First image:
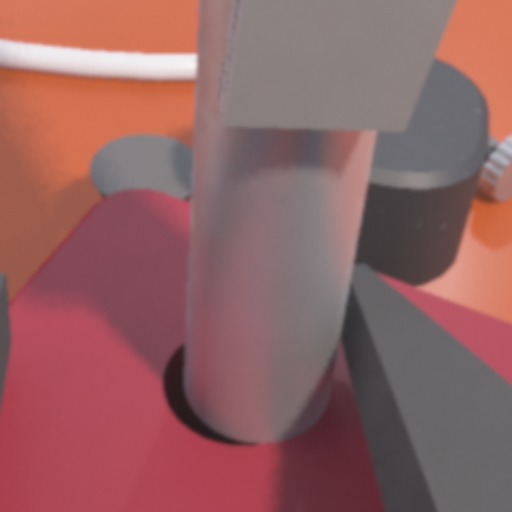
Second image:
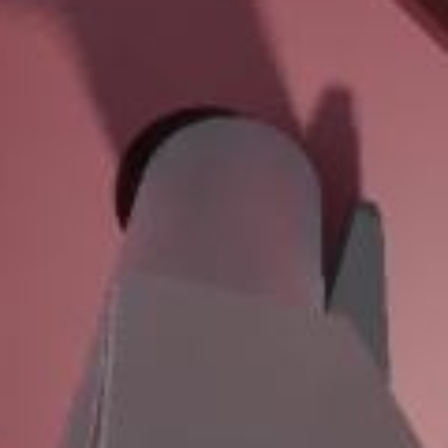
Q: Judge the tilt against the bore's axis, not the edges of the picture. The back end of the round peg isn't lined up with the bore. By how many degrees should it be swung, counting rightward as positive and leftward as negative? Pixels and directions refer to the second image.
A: +2°
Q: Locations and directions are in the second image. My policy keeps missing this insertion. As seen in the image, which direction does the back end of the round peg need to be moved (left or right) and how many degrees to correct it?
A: Right, 2 degrees
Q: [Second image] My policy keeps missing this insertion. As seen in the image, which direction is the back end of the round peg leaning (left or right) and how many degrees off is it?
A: Left, 2 degrees
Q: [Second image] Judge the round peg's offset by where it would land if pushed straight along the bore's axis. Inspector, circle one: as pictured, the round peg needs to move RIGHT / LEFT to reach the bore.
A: Left
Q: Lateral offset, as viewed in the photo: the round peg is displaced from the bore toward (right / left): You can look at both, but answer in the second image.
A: Right
